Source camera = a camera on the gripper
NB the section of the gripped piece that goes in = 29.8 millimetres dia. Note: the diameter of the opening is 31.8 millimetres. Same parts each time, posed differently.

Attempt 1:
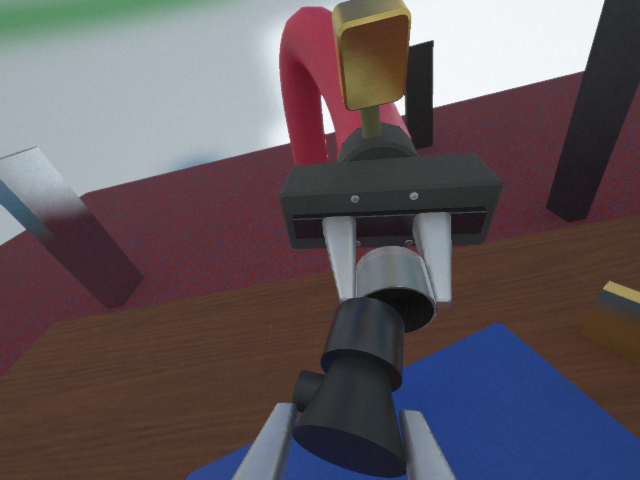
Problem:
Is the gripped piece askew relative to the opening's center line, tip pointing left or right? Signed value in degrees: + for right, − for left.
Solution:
+9

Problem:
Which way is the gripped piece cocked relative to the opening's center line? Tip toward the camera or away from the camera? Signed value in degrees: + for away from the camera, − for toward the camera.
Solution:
+2
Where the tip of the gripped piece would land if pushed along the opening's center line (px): [368, 312]
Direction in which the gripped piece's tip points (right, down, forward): [0.27, -0.59, 0.76]

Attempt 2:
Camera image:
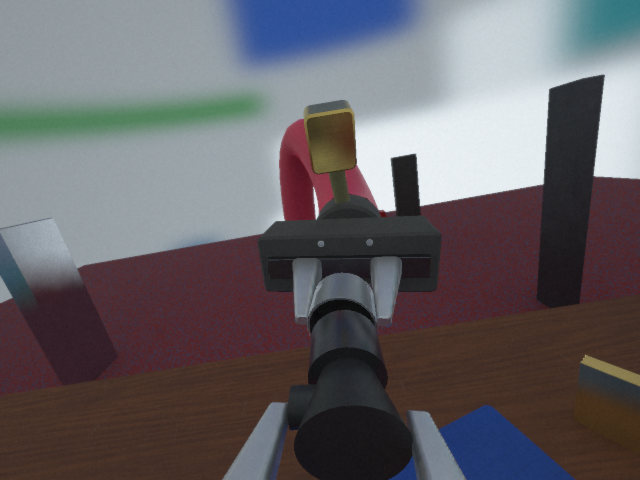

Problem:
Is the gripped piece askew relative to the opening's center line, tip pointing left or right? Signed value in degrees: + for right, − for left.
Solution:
-5

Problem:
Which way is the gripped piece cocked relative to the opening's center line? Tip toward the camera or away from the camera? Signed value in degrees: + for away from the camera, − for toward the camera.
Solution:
0

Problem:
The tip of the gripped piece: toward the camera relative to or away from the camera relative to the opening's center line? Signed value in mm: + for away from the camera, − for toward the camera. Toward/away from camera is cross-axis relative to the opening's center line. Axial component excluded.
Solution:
-1.5
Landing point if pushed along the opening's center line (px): [344, 325]
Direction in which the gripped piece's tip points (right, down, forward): [0.03, -0.34, 0.94]

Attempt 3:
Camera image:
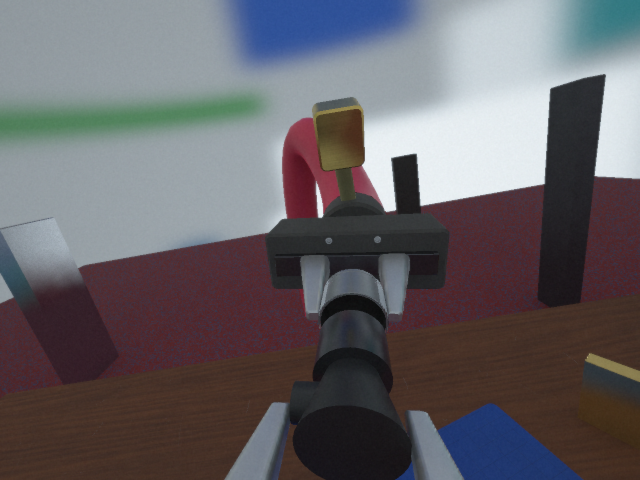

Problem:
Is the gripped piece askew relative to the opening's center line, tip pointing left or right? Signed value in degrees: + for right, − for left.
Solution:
0

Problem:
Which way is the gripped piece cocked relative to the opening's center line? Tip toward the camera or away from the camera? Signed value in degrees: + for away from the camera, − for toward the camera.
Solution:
0

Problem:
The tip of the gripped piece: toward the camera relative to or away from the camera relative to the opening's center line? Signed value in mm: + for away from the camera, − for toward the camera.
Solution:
0.0
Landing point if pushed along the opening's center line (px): [352, 323]
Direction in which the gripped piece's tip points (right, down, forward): [0.12, -0.34, 0.93]

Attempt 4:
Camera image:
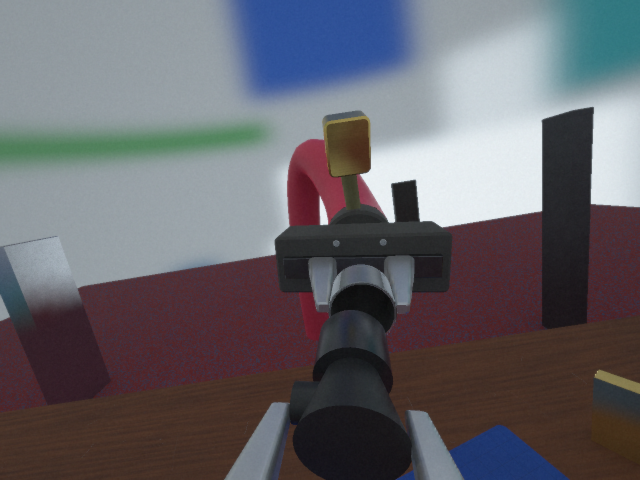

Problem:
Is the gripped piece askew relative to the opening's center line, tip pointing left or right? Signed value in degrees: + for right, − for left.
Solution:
0

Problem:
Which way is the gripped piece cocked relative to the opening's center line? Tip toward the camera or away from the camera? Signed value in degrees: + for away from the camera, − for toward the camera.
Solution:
-5

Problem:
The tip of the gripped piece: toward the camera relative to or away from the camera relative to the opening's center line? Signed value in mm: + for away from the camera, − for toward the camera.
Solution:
+3.1
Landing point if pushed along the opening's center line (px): [353, 318]
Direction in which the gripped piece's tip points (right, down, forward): [0.12, -0.34, 0.93]

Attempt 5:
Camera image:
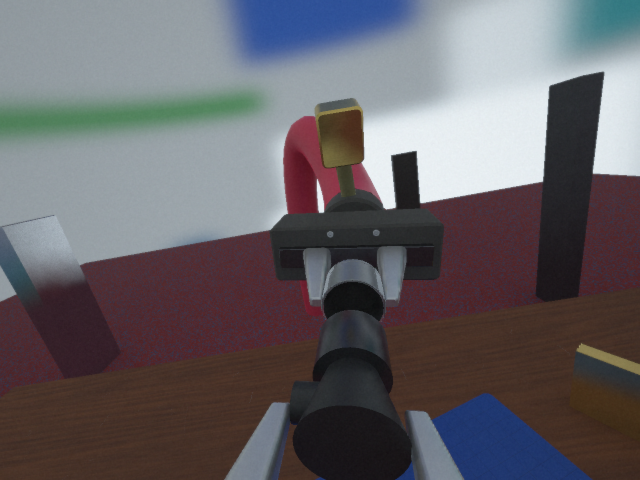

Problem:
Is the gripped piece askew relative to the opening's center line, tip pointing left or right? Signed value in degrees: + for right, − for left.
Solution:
0

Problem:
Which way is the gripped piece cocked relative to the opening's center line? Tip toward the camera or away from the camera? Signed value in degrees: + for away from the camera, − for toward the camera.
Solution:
0

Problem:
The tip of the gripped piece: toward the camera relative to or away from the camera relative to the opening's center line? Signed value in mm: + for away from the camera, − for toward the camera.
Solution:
+0.1
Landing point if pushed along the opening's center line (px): [353, 308]
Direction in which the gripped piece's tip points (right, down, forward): [0.12, -0.34, 0.93]
